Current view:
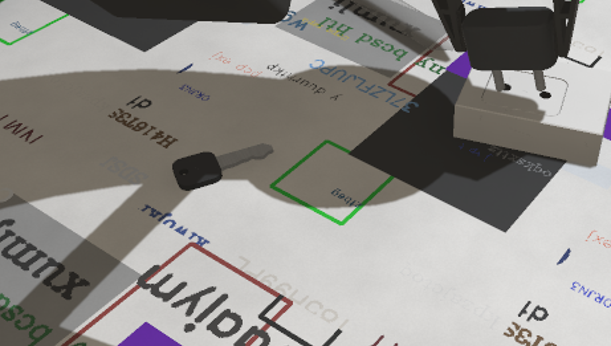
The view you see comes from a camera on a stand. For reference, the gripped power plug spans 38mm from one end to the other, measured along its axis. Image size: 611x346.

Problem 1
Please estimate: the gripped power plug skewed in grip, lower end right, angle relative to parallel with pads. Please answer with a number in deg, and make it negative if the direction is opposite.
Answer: 4
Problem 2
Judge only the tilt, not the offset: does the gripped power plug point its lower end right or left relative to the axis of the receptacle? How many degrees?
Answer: Right, 14 degrees
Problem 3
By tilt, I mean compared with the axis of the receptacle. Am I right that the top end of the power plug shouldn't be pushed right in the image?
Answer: No
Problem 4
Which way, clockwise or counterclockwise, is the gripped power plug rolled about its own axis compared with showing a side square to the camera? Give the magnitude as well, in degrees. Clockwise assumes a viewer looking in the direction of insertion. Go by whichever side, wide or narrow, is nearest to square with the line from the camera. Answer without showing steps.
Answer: Clockwise, 20 degrees
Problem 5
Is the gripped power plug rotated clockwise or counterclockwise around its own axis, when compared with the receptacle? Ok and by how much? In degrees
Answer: Clockwise, 1 degree
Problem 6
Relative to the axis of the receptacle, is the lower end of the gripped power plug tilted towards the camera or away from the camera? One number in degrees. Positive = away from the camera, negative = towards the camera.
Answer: -2
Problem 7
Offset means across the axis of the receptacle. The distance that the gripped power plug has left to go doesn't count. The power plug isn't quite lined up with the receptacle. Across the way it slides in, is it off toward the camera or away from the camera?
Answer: toward
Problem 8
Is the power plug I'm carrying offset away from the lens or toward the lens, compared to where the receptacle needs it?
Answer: It's offset toward the lens.
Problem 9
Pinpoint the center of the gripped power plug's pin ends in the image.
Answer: (520, 89)
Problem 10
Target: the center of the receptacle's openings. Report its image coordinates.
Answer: (525, 91)
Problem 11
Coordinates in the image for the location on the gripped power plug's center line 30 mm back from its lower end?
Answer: (509, 32)
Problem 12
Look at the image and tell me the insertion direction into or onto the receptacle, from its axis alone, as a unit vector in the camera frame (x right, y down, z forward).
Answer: [-0.06, 0.78, 0.62]
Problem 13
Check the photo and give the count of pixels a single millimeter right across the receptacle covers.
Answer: 2.1
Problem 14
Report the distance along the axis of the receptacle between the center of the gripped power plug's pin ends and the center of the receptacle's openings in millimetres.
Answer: 9.0 mm
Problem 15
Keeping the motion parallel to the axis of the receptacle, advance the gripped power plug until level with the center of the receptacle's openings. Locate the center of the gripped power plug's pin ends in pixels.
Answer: (519, 104)
